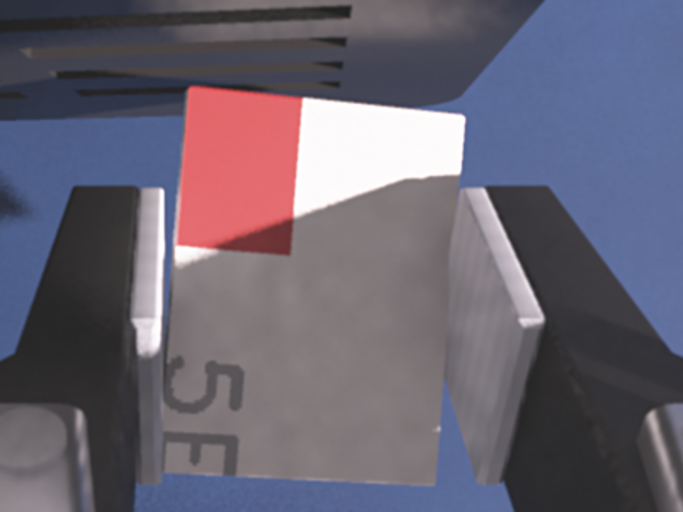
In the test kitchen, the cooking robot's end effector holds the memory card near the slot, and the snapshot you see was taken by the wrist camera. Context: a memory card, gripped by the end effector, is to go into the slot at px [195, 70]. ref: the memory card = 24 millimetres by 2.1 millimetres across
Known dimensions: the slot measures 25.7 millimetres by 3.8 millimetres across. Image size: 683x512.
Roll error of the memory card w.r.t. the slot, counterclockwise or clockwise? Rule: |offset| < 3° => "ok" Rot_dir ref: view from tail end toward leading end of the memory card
Clockwise
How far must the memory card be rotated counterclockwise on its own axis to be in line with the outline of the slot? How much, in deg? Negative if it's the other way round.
16
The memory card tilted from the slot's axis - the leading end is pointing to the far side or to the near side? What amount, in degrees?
1° to the near side
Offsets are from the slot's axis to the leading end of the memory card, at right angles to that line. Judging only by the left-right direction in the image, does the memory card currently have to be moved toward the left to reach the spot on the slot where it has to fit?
Yes
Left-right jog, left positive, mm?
11 mm
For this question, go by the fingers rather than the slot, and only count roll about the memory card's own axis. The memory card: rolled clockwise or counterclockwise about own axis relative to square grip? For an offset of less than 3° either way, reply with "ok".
Clockwise
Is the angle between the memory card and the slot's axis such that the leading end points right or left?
Right
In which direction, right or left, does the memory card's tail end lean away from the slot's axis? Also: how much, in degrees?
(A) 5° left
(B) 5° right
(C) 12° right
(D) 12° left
A
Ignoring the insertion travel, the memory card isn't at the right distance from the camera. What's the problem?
It's too close to the camera.
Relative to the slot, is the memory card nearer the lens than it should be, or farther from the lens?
Nearer
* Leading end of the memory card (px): (326, 102)
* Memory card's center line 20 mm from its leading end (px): (307, 335)
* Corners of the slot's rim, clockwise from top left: (48, 71), (343, 61), (342, 69), (59, 79)
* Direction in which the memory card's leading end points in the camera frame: [0.08, -1.00, 0.02]
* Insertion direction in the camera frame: [-0.01, -1.00, 0.04]
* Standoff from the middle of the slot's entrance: 3 mm
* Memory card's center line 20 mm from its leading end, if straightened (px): (330, 337)
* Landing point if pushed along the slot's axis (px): (325, 62)
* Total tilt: 5°
